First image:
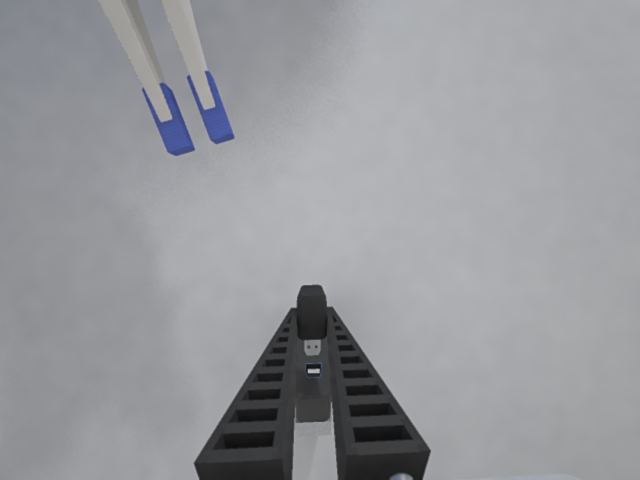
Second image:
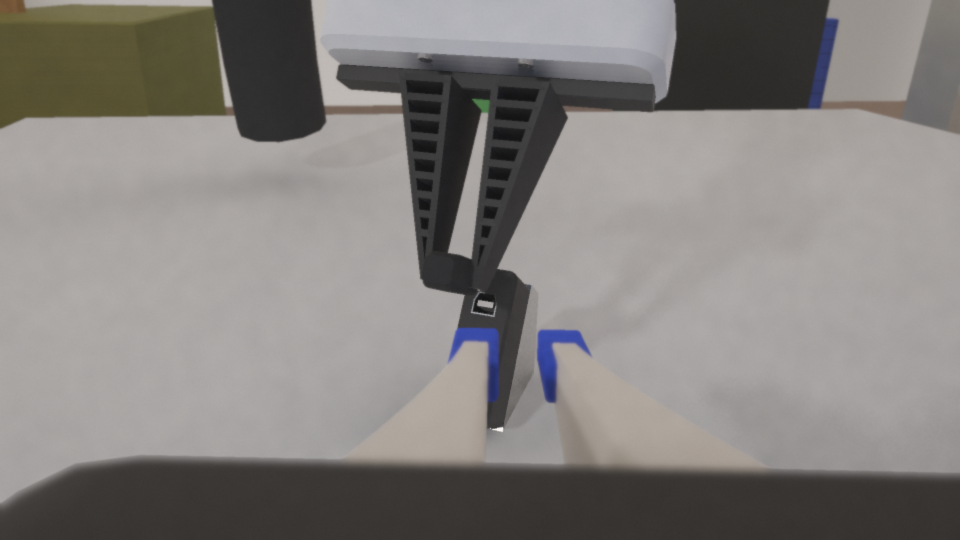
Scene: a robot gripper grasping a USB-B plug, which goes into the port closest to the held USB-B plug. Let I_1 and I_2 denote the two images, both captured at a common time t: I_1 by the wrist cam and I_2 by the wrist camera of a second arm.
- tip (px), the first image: x=312, y=349
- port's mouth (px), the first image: x=313, y=370
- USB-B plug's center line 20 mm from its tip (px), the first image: x=312, y=318
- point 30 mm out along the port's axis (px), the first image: x=313, y=335
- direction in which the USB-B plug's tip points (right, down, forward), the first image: [0.00, 0.92, 0.38]
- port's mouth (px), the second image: x=484, y=303
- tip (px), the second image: x=471, y=279
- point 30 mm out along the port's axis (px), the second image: x=463, y=287
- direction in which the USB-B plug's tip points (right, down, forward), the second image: [0.28, 0.10, 0.95]
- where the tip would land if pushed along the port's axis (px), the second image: x=488, y=293
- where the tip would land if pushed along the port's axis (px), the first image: x=313, y=377

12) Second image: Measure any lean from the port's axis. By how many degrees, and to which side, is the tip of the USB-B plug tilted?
2° to the right

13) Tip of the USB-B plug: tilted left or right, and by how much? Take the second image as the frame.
Right by 2°

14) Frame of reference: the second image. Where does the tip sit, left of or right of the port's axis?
right

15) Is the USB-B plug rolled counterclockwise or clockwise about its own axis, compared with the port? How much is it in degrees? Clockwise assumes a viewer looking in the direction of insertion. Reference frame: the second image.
0°

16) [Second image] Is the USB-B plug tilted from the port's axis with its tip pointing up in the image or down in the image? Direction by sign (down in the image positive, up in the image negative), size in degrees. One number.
-8

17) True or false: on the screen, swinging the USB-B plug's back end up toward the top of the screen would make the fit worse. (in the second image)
False

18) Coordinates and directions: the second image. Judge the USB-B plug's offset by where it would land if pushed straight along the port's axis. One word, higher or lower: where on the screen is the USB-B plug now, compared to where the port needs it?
higher

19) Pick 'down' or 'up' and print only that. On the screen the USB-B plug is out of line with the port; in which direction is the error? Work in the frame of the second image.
up

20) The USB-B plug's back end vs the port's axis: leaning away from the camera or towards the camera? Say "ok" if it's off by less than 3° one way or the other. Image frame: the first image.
away

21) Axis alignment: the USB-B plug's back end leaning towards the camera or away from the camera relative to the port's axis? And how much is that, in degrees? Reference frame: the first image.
8° away
